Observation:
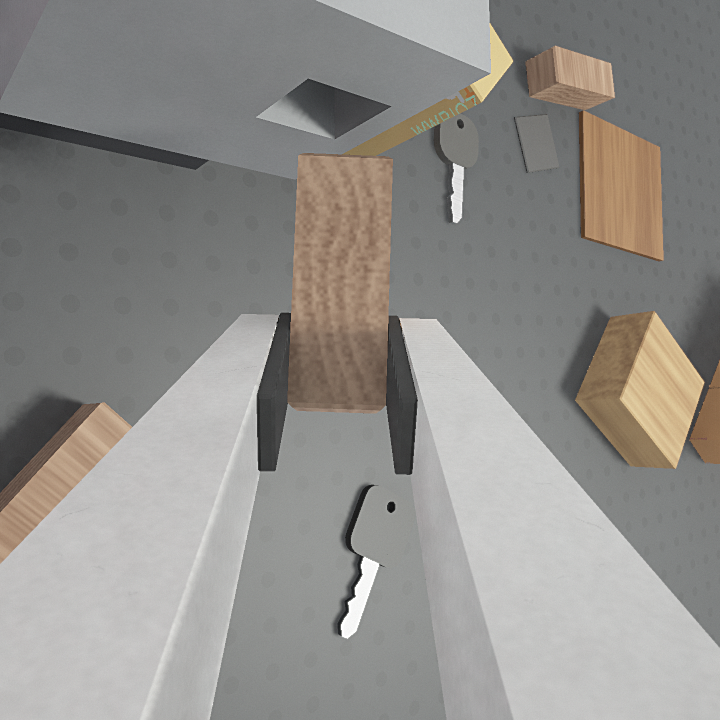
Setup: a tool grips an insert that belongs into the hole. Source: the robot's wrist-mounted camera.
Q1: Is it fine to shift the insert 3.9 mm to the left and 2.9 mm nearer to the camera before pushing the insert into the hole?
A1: Not yet. Tilt the insert's rear end 3° to the right, pivoting on its leading end. Turn it 35° clockwise, as seen from its rear end. Then make that move, and push it straight in.
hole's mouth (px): (322, 111)
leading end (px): (345, 170)
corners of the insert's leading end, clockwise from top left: (303, 152), (388, 156), (382, 187), (307, 184)
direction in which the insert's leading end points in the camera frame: [0.03, -0.99, 0.12]
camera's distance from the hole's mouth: 13.1 cm
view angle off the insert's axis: 68°
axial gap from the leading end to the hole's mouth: 9.9 mm
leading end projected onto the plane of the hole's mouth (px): (344, 118)
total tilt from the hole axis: 3°
